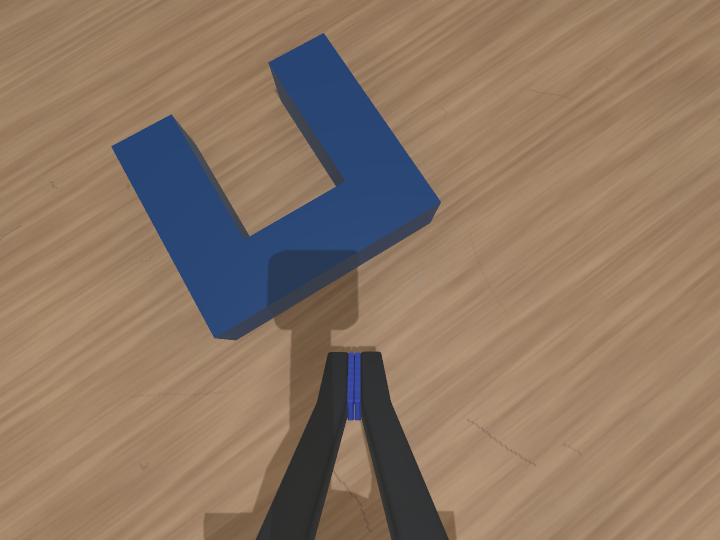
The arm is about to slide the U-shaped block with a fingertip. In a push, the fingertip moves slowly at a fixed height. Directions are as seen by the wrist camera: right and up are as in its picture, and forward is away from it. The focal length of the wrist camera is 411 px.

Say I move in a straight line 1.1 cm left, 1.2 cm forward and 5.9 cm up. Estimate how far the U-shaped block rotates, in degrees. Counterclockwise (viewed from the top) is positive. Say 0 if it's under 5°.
9
